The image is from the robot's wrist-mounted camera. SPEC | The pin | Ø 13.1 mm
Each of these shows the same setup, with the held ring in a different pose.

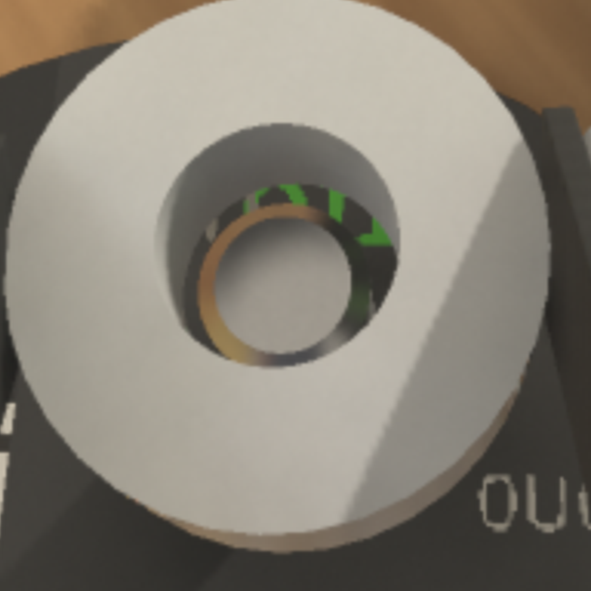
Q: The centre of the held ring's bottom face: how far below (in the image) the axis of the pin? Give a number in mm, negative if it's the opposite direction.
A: +0.9

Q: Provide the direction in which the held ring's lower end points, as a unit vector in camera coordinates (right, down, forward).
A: [0.03, 0.46, 0.89]

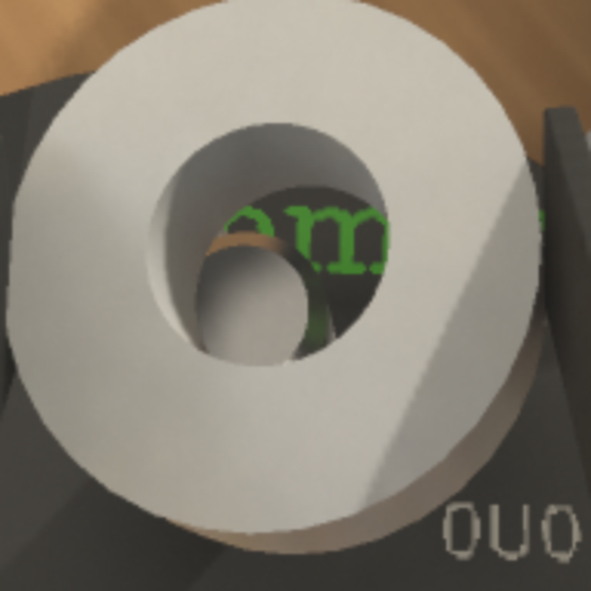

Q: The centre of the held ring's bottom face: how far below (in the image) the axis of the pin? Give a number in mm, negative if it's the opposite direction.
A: -0.4

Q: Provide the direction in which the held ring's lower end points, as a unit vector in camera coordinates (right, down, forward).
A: [0.13, 0.46, 0.88]

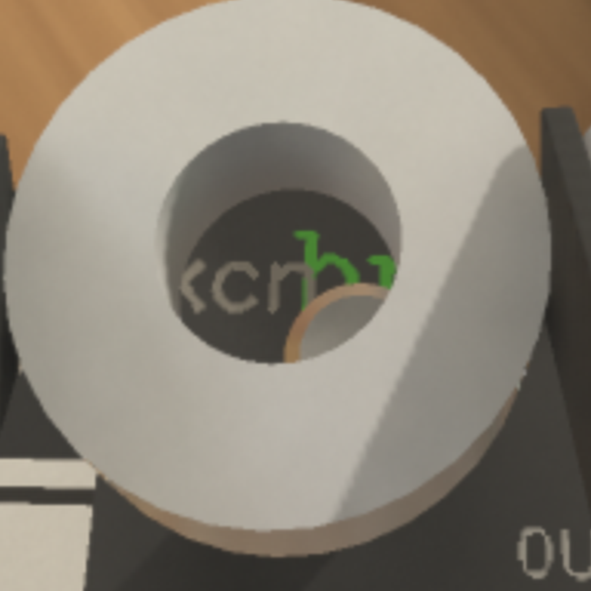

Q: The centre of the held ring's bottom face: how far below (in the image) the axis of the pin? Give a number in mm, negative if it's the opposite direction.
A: +0.2

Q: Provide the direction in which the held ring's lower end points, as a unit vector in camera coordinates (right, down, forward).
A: [0.00, 0.49, 0.87]

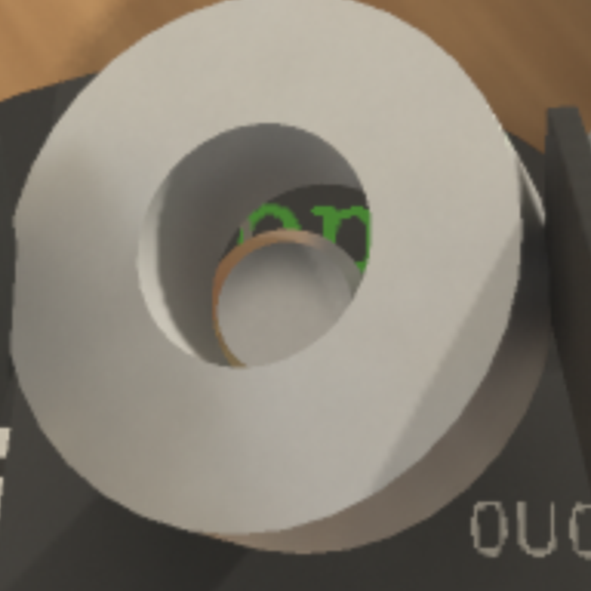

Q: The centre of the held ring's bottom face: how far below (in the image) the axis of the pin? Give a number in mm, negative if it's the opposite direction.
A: -0.1

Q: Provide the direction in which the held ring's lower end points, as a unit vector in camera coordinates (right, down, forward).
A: [0.27, 0.45, 0.85]

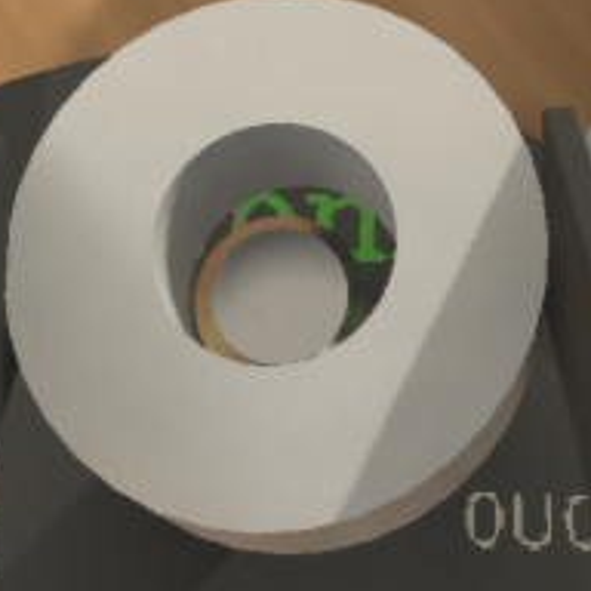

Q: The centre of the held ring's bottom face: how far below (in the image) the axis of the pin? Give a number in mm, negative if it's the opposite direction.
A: +0.4

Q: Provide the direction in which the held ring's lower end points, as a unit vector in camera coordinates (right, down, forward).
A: [0.07, 0.47, 0.88]

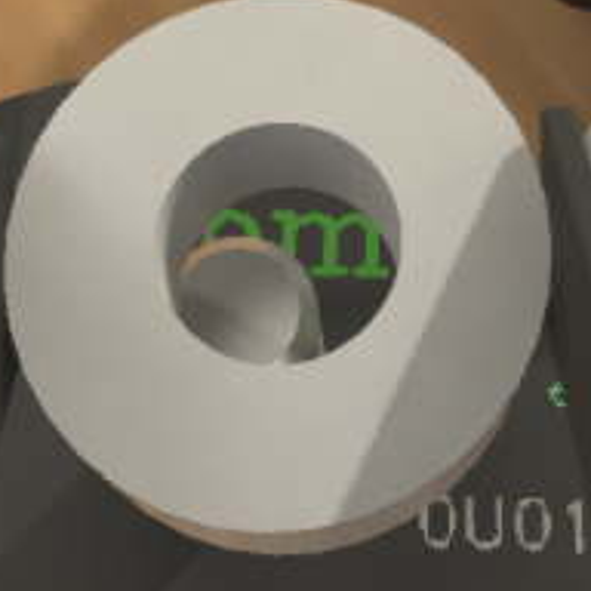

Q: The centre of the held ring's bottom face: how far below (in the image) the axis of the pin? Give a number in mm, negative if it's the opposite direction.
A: +1.1

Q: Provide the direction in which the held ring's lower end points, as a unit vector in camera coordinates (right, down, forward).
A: [0.00, 0.47, 0.88]

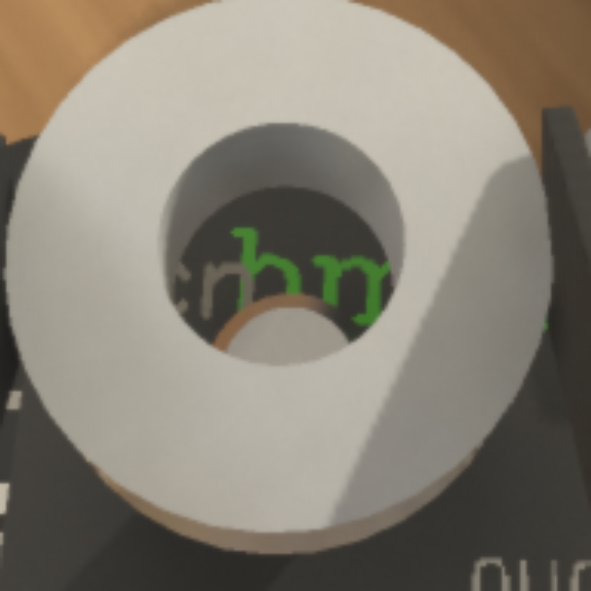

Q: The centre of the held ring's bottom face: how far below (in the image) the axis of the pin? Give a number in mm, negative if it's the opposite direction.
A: -4.7

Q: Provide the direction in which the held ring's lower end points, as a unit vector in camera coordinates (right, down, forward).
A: [-0.04, 0.47, 0.88]

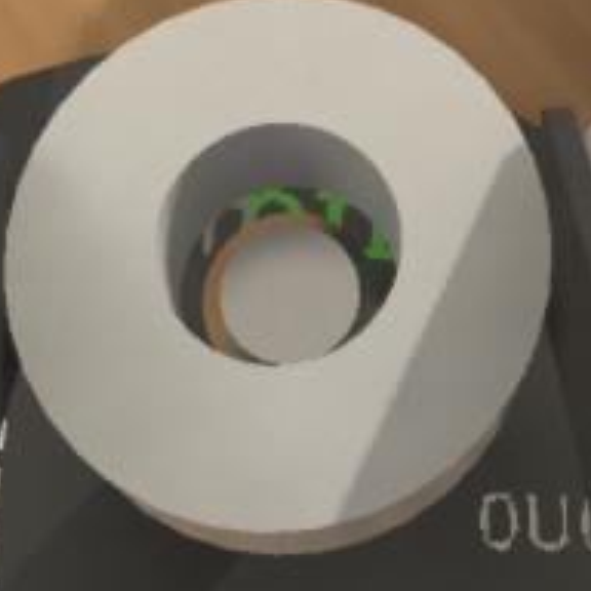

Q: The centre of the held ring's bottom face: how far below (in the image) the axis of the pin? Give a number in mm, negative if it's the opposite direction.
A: 0.0

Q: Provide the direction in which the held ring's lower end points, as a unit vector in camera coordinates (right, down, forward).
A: [0.00, 0.47, 0.88]
